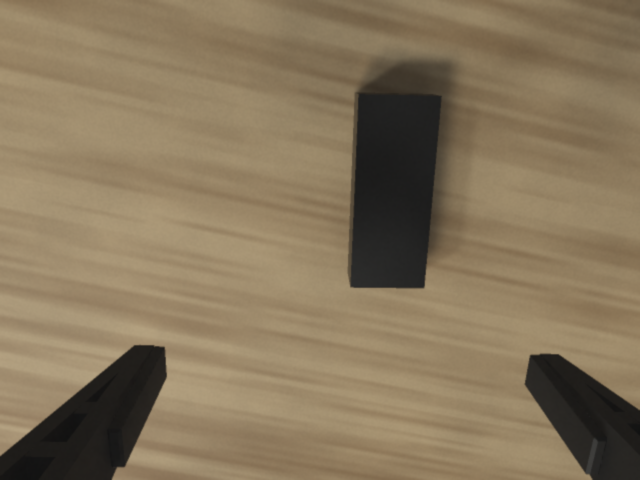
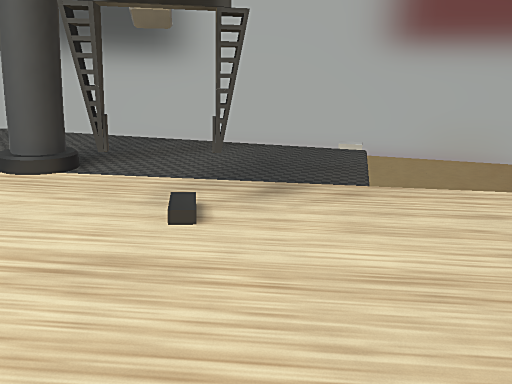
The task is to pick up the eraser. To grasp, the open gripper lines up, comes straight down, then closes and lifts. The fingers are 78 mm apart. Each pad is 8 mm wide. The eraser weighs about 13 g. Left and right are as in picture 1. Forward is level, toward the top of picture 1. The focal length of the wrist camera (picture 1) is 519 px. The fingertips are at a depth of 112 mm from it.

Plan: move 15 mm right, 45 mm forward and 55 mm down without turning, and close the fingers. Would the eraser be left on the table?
No.
